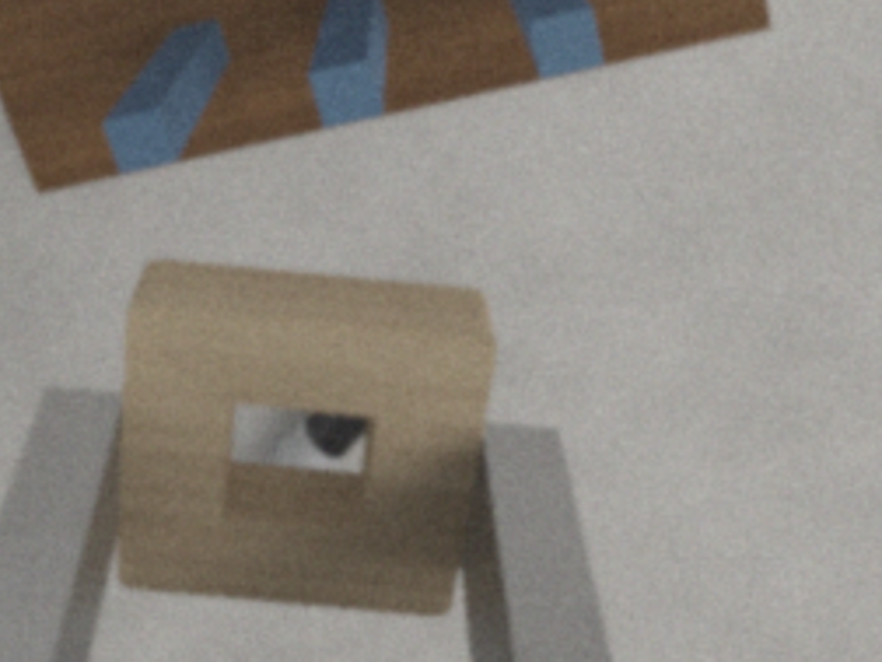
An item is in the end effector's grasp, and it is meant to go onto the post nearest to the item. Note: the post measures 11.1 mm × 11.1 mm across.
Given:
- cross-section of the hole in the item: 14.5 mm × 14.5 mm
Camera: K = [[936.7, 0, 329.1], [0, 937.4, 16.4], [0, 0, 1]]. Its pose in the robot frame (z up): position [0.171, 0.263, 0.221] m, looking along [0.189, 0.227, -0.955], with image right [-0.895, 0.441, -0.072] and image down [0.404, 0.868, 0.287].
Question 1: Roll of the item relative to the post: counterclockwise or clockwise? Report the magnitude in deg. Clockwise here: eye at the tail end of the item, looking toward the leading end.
Clockwise, 21°
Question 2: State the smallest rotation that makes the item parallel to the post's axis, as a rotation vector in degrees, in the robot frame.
[2, 2, 0]
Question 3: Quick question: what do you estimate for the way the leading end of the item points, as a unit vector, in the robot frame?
[0.04, -0.04, -1.00]
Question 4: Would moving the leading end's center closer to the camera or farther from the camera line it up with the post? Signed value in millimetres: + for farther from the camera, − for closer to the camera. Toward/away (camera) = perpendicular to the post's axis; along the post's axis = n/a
-8.2
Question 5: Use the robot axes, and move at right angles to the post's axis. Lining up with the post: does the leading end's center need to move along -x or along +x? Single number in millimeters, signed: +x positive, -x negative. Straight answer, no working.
-4.1
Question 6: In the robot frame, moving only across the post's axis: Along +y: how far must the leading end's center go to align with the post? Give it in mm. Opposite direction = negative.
-7.1
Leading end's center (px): (301, 413)
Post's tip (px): (345, 95)
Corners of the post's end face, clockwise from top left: (308, 74), (367, 60), (382, 115), (324, 128)
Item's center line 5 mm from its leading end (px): (299, 447)
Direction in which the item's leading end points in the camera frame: [0.02, -0.30, 0.95]
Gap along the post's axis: 74.1 mm
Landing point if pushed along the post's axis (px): (342, 136)
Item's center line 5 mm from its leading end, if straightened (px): (296, 446)
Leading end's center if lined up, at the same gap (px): (306, 349)
